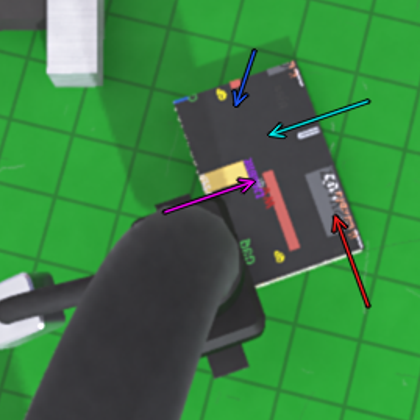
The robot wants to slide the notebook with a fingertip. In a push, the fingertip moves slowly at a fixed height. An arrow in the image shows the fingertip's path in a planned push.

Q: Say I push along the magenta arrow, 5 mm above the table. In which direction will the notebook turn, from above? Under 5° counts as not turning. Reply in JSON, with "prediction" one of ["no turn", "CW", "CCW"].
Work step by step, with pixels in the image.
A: The push goes from [164, 212] to [252, 181].
In the image, it goes mostly right.
The center of mass is at [268, 175].
The push's line passes through the center of mass.
Pushing right, through the center of mass, slides it with almost no turn.
Answer: {"prediction": "no turn"}
